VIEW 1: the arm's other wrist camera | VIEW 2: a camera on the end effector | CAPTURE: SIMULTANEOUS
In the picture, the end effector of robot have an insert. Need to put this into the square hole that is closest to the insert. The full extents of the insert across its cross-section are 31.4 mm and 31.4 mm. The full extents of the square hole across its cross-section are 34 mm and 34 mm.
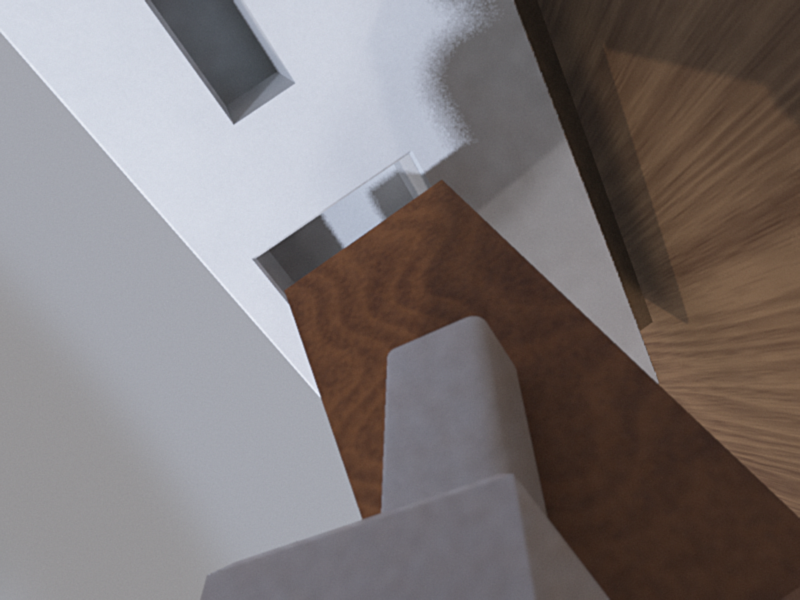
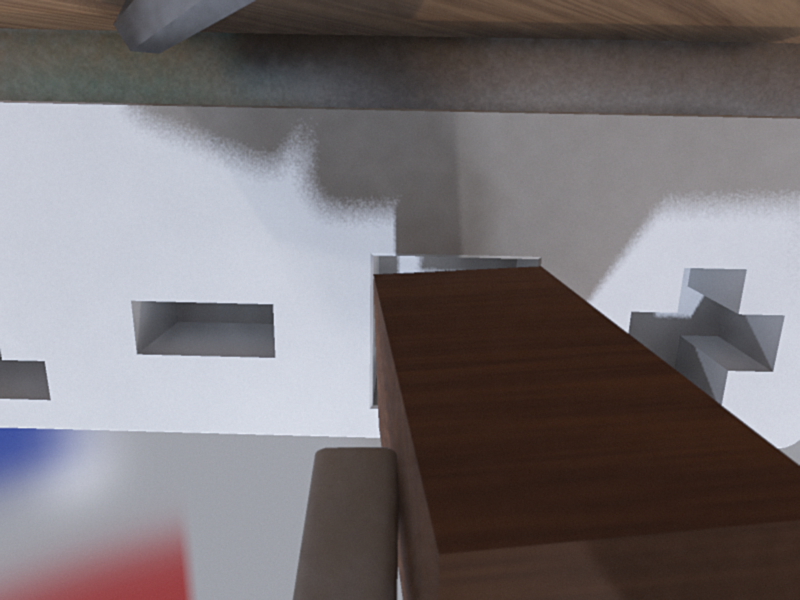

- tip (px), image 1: [406, 296]
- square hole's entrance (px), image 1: [379, 275]
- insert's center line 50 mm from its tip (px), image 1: [558, 529]
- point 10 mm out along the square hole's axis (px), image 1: [394, 295]
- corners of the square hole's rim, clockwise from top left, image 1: [256, 259], [410, 154], [484, 288], [352, 379]
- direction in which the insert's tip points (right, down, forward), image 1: [-0.33, -0.53, 0.78]
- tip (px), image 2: [457, 348]
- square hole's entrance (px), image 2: [452, 335]
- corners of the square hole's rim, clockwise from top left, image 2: [373, 255], [538, 259], [525, 410], [372, 406]
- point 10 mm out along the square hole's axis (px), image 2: [455, 352]
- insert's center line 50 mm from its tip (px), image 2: [547, 525]
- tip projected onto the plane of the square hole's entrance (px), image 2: [452, 328]
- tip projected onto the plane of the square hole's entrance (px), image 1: [386, 270]
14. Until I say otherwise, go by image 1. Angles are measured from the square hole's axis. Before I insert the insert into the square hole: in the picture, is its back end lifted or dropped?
Dropped
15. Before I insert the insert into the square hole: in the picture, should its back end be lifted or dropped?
Lifted
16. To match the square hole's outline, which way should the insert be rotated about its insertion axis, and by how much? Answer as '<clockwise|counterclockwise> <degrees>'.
clockwise 2
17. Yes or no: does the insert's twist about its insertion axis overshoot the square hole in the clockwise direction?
No
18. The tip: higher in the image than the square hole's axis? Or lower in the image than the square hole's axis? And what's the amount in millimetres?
higher, 0.8 mm
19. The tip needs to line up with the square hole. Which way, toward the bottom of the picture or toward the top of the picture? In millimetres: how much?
down, 0.8 mm
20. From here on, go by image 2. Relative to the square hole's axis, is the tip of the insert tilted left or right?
left
